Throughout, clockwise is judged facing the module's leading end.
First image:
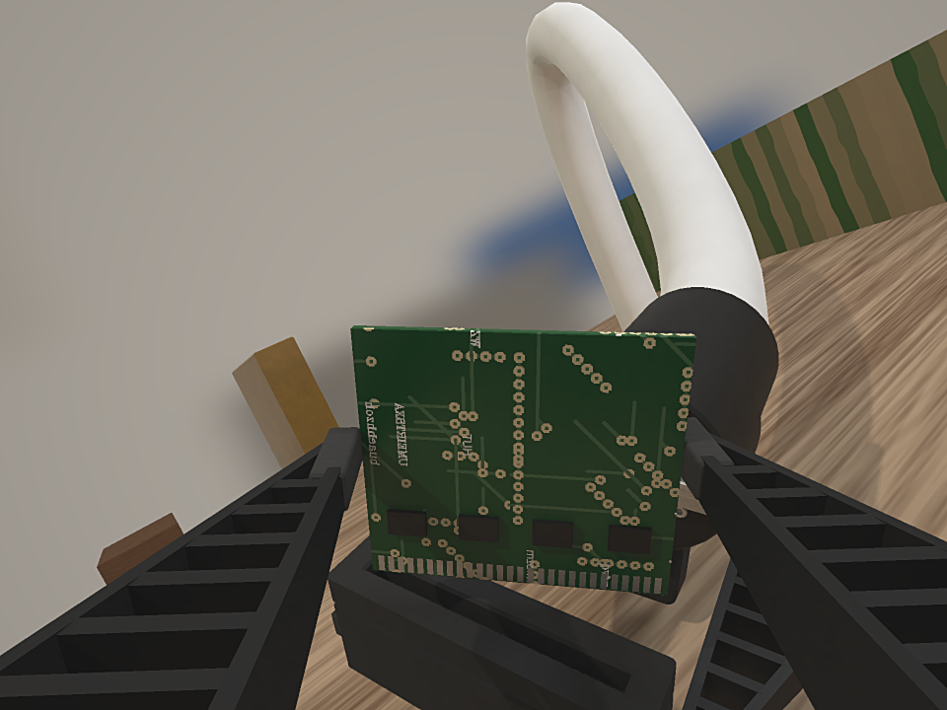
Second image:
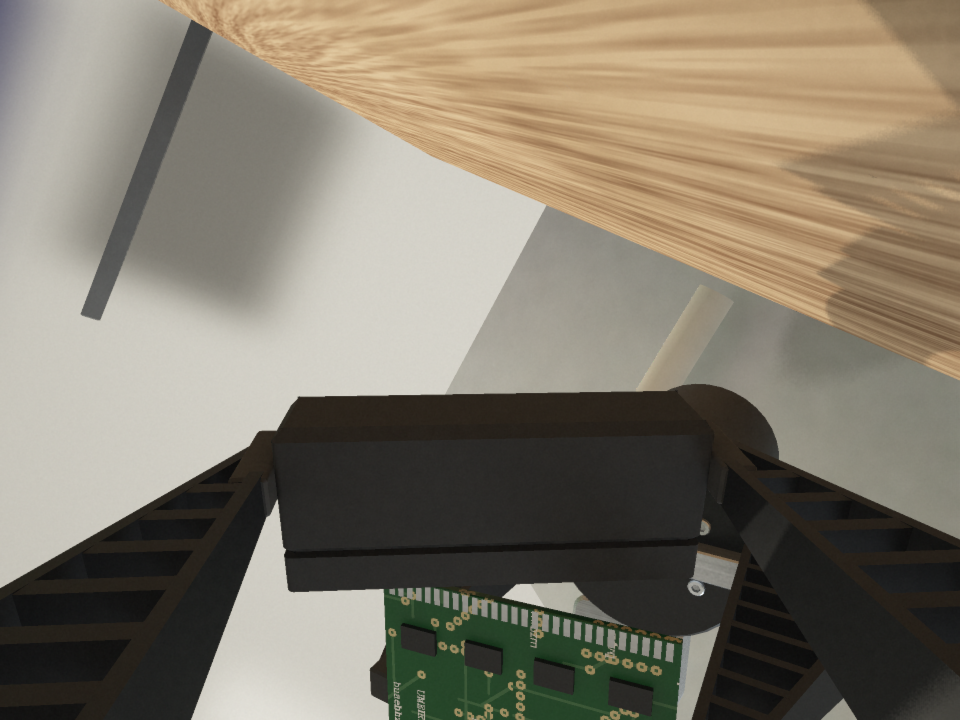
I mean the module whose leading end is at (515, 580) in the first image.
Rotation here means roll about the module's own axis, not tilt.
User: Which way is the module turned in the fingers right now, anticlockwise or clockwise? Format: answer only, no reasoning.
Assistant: anticlockwise
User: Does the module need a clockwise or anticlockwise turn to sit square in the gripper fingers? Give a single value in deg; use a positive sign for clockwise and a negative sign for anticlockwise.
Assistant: 10
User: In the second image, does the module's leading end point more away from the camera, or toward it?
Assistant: toward
